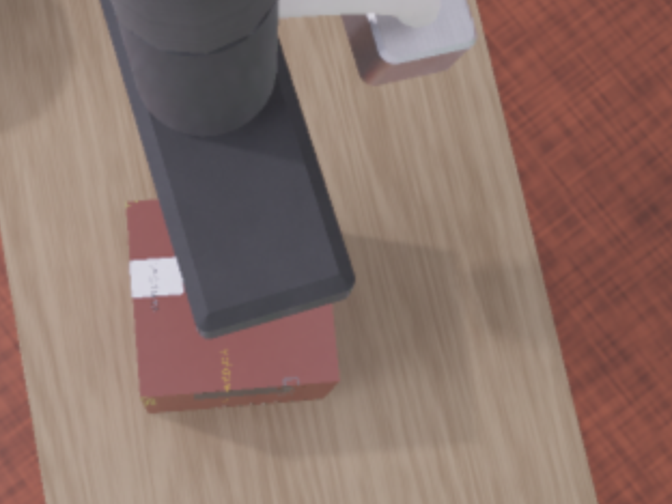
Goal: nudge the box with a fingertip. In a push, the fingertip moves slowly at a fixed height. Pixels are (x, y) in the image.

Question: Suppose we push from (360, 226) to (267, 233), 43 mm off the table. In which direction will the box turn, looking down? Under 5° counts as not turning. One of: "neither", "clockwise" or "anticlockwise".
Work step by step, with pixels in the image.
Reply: In the image, it goes mostly left.
The center of mass is at (229, 305).
The push's line passes above the center of mass.
Pushing left, above the center of mass, turns it counterclockwise.
Answer: anticlockwise
